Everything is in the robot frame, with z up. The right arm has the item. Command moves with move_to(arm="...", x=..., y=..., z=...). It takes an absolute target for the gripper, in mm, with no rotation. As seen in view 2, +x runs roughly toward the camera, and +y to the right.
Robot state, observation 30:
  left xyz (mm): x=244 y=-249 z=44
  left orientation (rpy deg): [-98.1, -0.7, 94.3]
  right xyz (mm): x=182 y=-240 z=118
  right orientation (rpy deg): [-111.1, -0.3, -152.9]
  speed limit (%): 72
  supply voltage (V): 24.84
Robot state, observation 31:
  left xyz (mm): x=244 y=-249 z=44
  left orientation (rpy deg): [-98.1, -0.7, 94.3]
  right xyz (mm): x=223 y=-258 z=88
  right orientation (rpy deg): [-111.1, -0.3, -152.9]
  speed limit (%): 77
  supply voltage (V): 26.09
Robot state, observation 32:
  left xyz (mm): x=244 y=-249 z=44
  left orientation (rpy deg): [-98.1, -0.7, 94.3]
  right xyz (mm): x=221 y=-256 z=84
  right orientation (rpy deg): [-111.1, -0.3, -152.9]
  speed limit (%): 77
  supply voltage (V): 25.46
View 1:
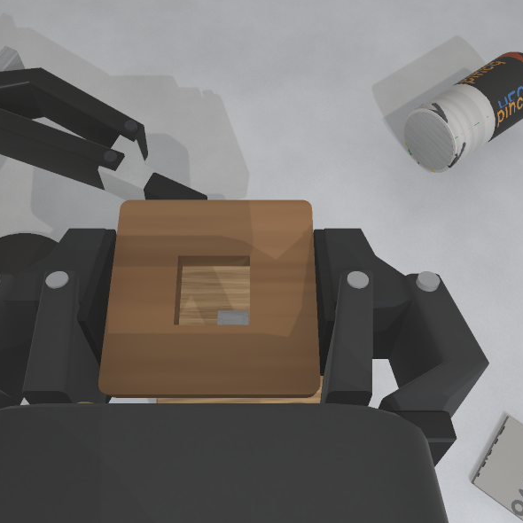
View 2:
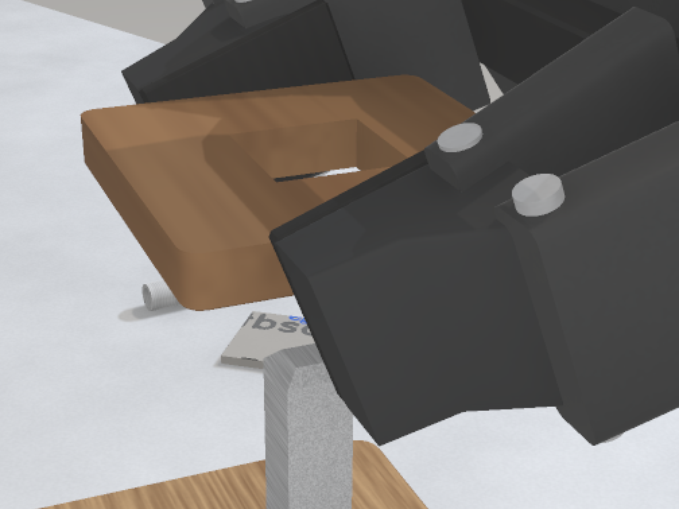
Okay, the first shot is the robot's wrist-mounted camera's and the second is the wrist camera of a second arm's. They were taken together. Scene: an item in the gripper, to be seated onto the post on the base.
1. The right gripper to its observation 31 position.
move_to(arm="right", x=223, y=-258, z=88)
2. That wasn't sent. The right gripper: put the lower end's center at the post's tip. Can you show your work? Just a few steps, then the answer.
Now at x=221 y=-256 z=84
Move by x=-3 y=-2 z=-24
x: 221 - 3 = 218
y: -256 - 2 = -258
z: 84 - 24 = 60
Answer: move_to(arm="right", x=218, y=-258, z=60)
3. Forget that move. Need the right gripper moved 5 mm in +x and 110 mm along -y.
move_to(arm="right", x=226, y=-366, z=84)
